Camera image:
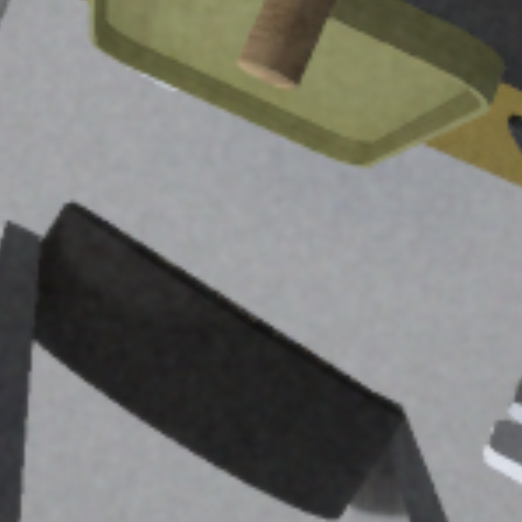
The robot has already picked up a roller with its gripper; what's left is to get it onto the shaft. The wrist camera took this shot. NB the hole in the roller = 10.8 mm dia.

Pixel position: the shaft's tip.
(267, 75)
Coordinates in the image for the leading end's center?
(237, 306)
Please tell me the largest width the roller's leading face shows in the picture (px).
401 px
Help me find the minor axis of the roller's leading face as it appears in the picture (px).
8 px
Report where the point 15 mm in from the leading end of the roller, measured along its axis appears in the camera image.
(175, 403)
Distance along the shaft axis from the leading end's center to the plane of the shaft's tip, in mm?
34 mm
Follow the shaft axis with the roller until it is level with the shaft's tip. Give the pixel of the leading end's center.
(340, 72)
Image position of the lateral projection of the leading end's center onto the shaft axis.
(174, 283)
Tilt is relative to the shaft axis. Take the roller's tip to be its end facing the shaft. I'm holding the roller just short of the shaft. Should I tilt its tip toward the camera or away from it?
Away from the camera.
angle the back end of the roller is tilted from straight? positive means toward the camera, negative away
-3°
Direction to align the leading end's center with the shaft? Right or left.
Left
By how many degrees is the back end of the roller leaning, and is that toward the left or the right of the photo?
9°, toward the left.
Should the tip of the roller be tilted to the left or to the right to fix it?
The tip should be tilted to the left.
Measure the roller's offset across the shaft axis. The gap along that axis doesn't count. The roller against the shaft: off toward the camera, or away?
toward the camera
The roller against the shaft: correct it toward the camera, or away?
away
